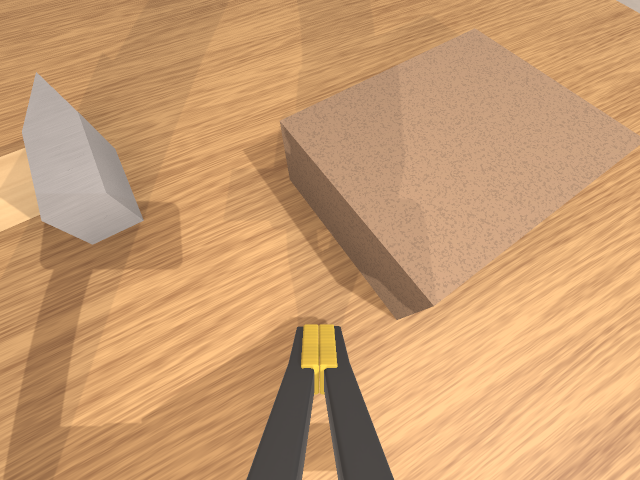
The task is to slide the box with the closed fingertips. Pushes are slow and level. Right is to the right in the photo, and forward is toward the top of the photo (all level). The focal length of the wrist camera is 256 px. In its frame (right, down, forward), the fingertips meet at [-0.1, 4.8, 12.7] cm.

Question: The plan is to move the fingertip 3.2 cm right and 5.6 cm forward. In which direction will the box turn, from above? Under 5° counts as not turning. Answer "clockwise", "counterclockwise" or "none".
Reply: none

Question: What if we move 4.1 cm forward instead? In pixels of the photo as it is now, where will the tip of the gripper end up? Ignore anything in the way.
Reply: [319, 258]
